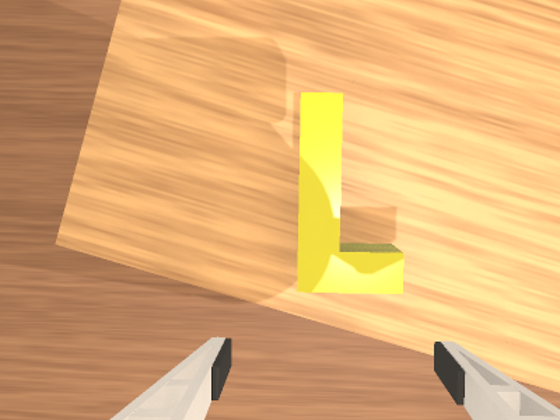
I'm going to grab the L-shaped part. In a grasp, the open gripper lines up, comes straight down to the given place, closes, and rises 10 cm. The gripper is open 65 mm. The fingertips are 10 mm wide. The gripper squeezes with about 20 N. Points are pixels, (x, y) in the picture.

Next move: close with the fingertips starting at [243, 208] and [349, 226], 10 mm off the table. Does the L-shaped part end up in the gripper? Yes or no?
Yes
